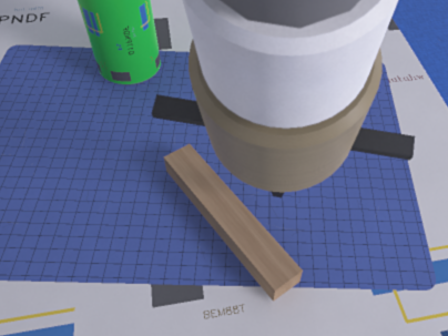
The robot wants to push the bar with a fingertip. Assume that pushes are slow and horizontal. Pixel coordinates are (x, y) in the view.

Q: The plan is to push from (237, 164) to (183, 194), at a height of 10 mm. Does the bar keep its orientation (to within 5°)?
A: No.
